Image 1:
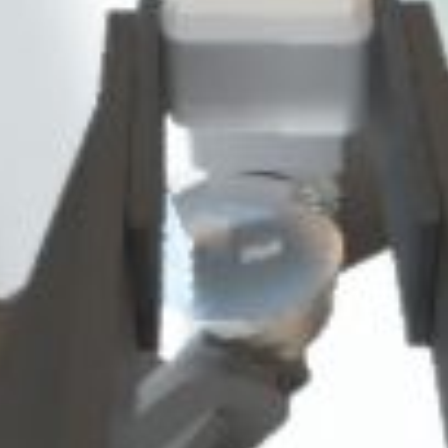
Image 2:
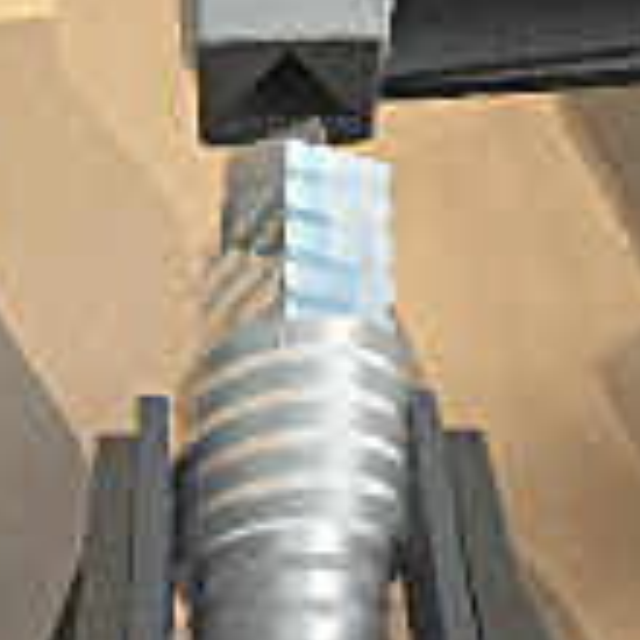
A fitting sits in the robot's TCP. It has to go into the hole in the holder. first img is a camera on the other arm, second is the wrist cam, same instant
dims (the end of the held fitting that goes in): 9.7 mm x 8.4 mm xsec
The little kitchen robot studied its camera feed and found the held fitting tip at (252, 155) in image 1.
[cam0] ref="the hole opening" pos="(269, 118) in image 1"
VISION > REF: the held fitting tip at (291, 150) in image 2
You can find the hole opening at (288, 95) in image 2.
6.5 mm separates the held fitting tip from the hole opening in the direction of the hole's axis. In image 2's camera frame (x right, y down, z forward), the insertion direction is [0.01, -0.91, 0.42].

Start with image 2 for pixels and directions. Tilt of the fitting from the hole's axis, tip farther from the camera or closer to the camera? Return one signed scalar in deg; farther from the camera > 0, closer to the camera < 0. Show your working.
Tip at (291, 150)
30 mm back along its center line: (287, 486)
If it were straight, that would be at (304, 494)
The difference has a component of 8.0 px closer to the camera
At about 4.65 px/mm, that's 8.0 / 4.65 = 1.7 mm
Its tail end leans asin(1.7 / 30) = 3° that way, so its tip points farther from the camera
Final answer: 3

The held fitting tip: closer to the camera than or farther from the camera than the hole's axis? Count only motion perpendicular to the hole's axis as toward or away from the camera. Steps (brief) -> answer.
Image 2: tip at (291, 150), hole at (288, 95)
Image 1: tip at (252, 155), hole at (269, 118)
Let g be the gap along the axis, d the offset away from image 2's camera, and s the offset to the right in image 2
s ≈ 0.1 mm
In image 2 it looks 4.5 mm out along the axis: 0.84 g + 0.54 d = 4.5
In image 1 it looks -1.9 mm across the axis (right is positive): 1.0 d - 0.08 s = -1.9
Solving: g = 6.6 mm, d = -1.9 mm
Final answer: Closer

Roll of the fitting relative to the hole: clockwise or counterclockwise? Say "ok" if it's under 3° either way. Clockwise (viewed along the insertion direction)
Clockwise

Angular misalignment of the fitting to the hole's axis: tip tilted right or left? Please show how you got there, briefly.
Tip at (291, 150)
30 mm back along its center line: (287, 486)
If it were straight, that would be at (304, 494)
The difference has a component of 15.7 px left
At about 13.4 px/mm, that's 15.7 / 13.4 = 1.2 mm
Its tail end leans asin(1.2 / 30) = 2° that way, so its tip points right
Final answer: Right
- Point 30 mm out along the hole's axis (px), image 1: (271, 273)
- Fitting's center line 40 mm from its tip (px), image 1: (242, 331)
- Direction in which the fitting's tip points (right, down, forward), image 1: [-0.03, -0.68, -0.73]
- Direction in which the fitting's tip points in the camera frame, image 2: [0.05, -0.88, 0.46]
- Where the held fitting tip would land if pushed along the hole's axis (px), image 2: (289, 83)
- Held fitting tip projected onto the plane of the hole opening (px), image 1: (251, 118)

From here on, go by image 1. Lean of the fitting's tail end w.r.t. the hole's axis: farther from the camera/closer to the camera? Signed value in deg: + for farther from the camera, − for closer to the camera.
3

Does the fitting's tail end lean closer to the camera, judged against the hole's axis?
No
